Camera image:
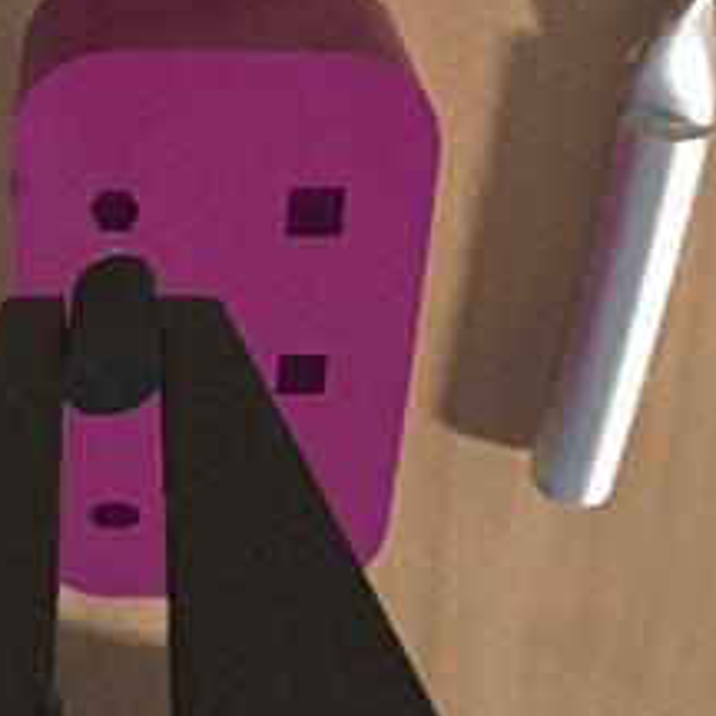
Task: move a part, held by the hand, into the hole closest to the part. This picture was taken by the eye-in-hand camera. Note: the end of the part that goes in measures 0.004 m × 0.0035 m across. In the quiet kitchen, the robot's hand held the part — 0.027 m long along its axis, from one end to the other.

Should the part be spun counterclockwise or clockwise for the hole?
Clockwise

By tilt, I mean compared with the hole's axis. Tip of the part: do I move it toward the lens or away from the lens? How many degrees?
Toward the lens, 20°

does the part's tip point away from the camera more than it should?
yes

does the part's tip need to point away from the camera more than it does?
no

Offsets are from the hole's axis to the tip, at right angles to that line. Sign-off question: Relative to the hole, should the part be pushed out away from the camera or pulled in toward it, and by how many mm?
In toward the camera, 2 mm
